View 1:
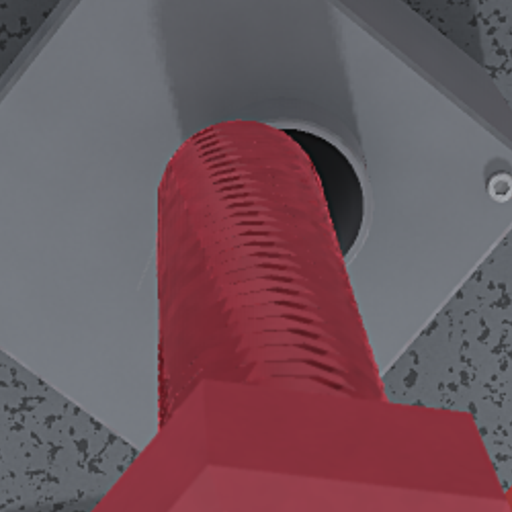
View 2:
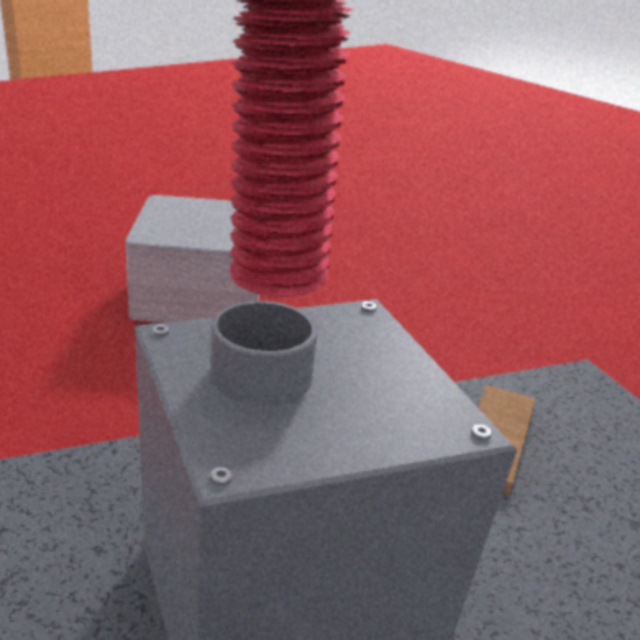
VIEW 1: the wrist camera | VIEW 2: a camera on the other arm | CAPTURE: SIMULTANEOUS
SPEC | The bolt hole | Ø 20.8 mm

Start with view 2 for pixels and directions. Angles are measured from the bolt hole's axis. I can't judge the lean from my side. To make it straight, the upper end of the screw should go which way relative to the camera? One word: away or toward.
toward

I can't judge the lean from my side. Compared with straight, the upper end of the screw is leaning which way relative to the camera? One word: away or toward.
away

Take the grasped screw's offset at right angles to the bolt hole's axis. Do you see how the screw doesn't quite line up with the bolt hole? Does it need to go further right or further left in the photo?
It needs to go further left.

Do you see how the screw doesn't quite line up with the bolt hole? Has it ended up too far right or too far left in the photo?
It's ended up too far right.

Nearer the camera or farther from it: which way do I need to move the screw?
Farther from it.

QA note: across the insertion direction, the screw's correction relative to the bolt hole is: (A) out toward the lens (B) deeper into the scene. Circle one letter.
B

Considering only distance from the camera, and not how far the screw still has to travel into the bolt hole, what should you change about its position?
Move it farther from the camera

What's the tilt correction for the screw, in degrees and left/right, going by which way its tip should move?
2° left

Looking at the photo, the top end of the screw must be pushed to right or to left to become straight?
right
